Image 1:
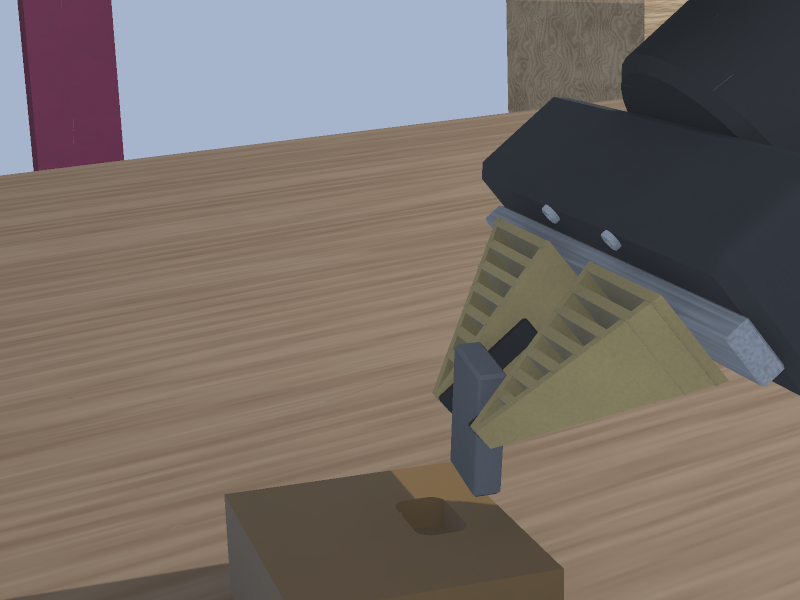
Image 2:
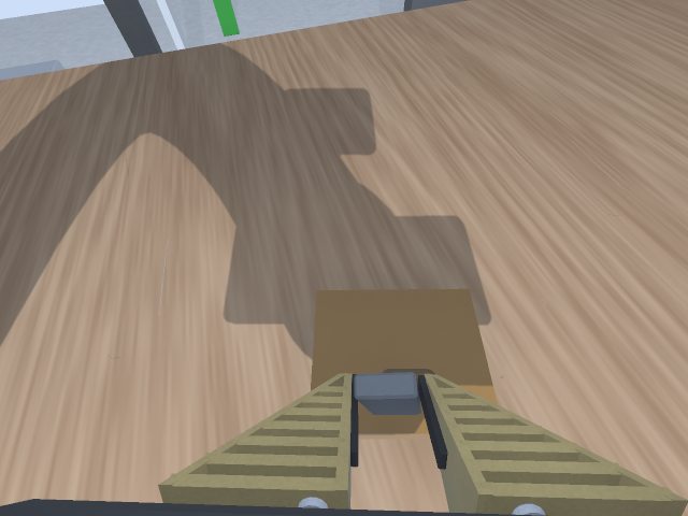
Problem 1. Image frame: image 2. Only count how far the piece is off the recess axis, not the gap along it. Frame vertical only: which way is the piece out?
Toward the bottom
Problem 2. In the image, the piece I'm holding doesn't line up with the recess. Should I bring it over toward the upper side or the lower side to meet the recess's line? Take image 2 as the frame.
upper
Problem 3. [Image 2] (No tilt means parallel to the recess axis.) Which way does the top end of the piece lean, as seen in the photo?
Left
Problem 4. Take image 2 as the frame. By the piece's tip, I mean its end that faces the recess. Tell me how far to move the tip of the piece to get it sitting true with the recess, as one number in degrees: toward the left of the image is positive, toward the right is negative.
11°
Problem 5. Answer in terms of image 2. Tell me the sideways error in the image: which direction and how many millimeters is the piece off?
Left, 7.3 mm
